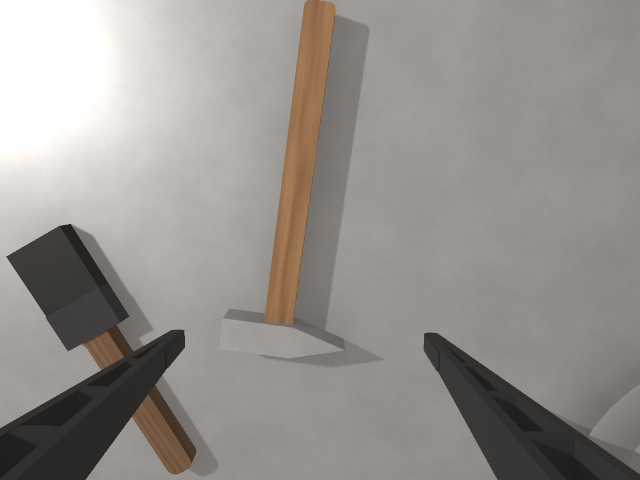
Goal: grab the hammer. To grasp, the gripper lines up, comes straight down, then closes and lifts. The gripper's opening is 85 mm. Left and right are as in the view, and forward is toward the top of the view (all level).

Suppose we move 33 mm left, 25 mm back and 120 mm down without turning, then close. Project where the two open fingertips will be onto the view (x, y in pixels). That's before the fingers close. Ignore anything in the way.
[194, 307] and [325, 308]

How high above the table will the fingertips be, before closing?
8 mm

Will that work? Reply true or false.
true
